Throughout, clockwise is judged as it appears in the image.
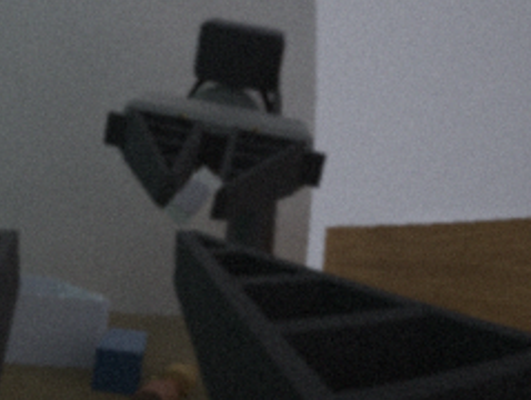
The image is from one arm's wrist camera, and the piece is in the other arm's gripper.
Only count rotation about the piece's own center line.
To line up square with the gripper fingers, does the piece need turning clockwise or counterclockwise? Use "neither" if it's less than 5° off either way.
counterclockwise
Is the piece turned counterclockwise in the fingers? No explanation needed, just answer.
no
